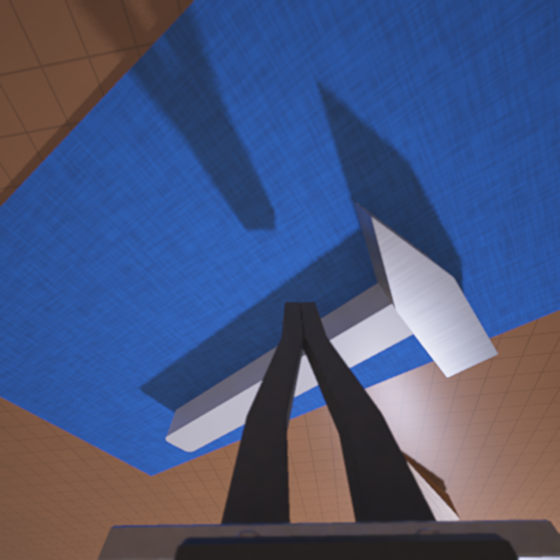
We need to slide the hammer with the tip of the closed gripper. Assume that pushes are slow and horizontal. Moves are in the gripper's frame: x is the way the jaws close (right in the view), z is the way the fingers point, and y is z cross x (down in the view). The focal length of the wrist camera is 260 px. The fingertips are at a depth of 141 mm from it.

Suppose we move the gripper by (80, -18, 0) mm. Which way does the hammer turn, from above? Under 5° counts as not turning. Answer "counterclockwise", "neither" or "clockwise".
clockwise

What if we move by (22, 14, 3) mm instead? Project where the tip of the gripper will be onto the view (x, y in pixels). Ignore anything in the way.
(337, 325)

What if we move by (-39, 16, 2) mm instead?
(232, 332)

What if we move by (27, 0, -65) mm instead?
(397, 428)

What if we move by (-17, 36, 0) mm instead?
(271, 358)

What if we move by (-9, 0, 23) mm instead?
(282, 288)

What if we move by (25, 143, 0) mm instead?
(326, 451)
